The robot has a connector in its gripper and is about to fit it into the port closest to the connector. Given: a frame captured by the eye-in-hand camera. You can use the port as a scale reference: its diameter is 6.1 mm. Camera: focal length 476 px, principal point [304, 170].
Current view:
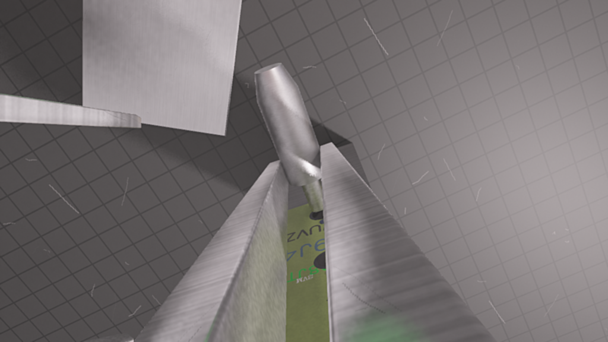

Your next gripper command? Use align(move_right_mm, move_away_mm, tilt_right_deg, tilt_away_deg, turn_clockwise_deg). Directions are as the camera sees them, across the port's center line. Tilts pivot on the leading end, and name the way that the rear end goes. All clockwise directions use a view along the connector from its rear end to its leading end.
align(0.1, 0.1, 0, 0, 0)
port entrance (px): [321, 212]
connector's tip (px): [320, 209]
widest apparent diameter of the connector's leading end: 13 px
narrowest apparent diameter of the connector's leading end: 6 px
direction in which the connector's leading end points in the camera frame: [0.33, 0.87, 0.36]
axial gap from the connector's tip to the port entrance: 1.3 mm
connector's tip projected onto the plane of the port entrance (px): [321, 212]
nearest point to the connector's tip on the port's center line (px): [320, 208]
